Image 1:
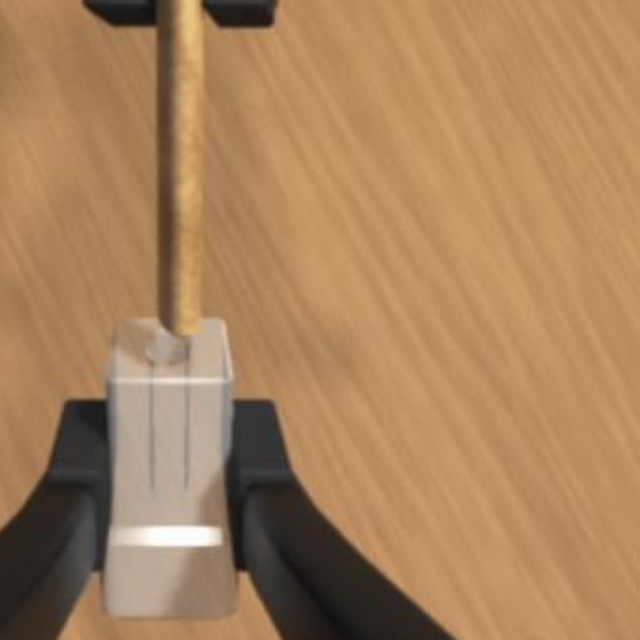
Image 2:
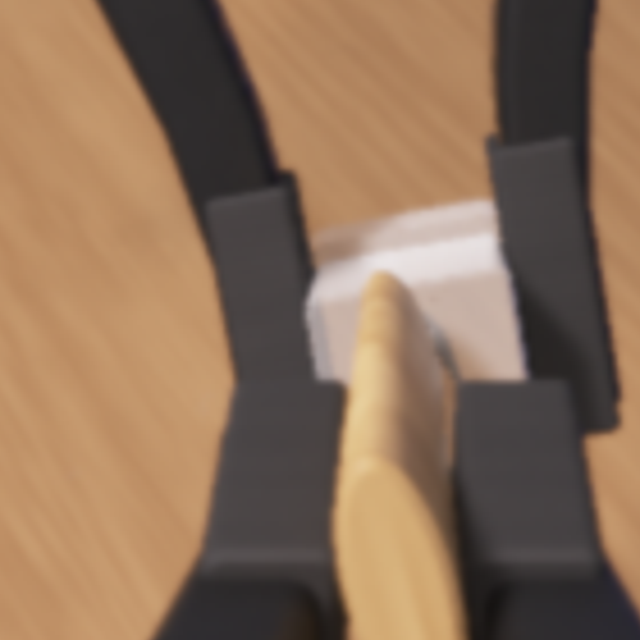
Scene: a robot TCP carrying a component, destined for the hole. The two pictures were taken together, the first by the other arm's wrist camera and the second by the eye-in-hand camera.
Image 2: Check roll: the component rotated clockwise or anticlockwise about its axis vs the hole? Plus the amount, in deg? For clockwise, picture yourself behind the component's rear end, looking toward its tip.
Anticlockwise, 5°
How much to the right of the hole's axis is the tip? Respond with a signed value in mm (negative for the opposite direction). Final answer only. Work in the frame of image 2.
-2.4
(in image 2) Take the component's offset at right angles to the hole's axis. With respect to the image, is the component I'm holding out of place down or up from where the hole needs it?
up
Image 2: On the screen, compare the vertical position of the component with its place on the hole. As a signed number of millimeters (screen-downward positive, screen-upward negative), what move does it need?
+7.3 mm
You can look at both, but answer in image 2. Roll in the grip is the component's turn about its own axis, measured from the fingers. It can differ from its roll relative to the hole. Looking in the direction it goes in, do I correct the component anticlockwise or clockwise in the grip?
clockwise
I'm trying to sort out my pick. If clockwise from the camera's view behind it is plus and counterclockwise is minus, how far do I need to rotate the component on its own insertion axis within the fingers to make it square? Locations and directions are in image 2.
15°
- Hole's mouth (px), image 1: (169, 345)
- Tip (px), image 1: (178, 321)
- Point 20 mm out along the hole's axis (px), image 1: (169, 196)
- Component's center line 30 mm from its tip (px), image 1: (179, 68)
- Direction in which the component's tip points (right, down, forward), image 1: [0.00, 0.93, 0.37]
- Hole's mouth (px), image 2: (433, 437)
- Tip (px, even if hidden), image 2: (401, 356)
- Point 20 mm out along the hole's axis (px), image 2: (437, 497)
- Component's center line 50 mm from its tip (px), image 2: (401, 515)
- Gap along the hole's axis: 6.0 mm
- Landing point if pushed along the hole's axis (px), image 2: (401, 342)
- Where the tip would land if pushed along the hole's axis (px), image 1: (178, 366)
